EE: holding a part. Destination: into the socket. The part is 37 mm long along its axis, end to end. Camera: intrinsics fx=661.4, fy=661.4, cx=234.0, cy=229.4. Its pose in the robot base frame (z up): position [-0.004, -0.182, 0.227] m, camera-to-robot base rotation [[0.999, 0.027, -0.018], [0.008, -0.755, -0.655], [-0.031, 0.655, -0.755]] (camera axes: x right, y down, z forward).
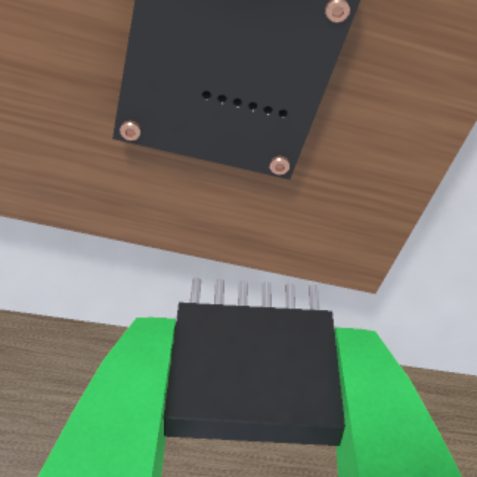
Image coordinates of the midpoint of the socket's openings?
(245, 104)

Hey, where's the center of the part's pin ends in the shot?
(254, 284)

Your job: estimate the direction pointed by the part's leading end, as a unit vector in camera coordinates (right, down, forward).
[0.03, -0.64, 0.77]

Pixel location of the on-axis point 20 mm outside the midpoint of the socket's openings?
(243, 139)

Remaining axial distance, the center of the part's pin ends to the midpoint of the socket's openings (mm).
85.3 mm

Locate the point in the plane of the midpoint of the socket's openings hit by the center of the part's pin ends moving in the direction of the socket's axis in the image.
(257, 90)

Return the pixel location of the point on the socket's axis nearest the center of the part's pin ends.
(237, 300)

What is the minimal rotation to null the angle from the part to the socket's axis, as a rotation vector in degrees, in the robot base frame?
[1, 0, 0]

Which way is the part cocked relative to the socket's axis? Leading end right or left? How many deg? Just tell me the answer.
0 degrees

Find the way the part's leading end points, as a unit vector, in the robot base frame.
[0.00, -0.02, -1.00]

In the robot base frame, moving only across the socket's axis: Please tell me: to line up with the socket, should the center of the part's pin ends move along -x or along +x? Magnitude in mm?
3.7 mm -x

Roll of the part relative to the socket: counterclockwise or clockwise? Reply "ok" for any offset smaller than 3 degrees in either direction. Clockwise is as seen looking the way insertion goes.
counterclockwise

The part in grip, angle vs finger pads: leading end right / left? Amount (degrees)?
0 degrees

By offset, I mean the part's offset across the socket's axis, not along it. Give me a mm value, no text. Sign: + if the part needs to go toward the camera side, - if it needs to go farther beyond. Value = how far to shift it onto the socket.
-5.2

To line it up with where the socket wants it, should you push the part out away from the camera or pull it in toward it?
Push out

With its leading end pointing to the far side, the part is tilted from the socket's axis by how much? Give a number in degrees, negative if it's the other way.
1

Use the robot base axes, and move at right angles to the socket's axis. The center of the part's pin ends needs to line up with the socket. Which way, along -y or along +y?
-y
